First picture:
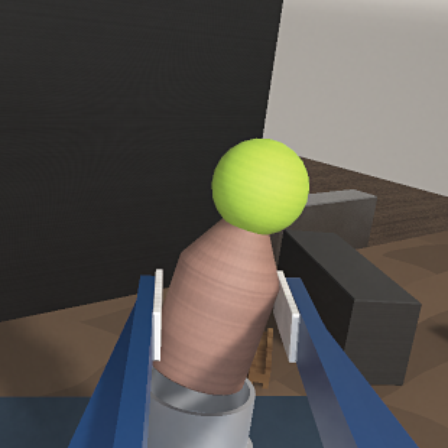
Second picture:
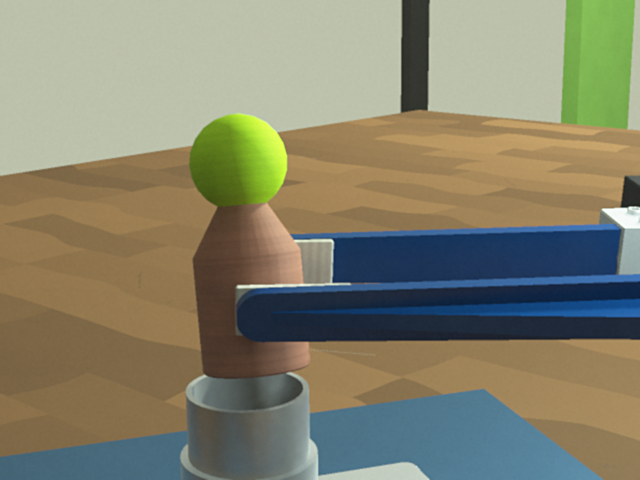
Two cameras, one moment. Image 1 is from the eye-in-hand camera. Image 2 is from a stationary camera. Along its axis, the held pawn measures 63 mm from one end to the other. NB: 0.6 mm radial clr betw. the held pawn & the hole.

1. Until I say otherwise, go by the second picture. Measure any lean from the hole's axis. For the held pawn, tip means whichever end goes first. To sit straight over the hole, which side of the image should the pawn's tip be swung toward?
Left

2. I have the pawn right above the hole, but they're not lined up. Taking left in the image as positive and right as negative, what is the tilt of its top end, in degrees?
4°

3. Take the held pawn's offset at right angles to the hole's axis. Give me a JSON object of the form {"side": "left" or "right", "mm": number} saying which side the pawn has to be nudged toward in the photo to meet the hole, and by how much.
{"side": "left", "mm": 2.5}

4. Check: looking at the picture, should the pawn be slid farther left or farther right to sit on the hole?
Farther left

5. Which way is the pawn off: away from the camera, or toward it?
toward

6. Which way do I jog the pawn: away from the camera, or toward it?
away

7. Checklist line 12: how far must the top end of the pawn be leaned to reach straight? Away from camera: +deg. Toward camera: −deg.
-11°
